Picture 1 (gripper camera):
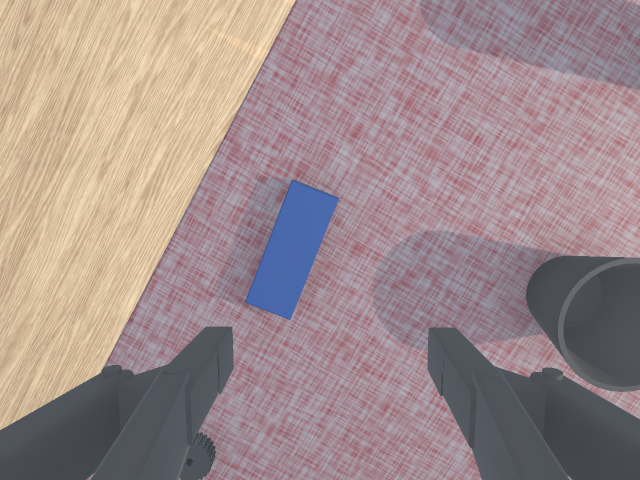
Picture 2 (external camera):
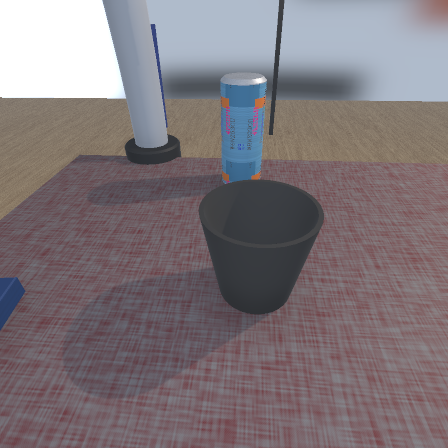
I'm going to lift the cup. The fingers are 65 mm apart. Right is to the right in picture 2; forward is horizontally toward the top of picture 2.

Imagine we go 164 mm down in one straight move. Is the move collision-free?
Yes
